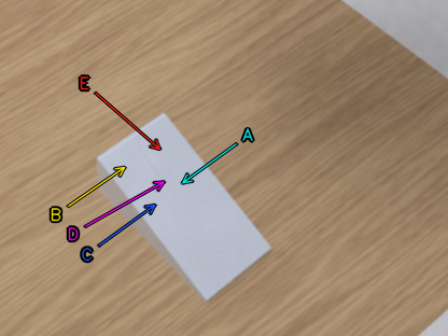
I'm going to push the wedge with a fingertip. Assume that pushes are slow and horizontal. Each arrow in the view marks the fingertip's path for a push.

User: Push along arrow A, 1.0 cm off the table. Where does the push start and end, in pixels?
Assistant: From (236, 144) to (182, 182)

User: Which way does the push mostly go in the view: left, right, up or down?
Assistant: left

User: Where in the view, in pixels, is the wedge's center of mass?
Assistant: (168, 194)

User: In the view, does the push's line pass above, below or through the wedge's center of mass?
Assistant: Through it

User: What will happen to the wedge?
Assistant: It slides along with almost no turn.
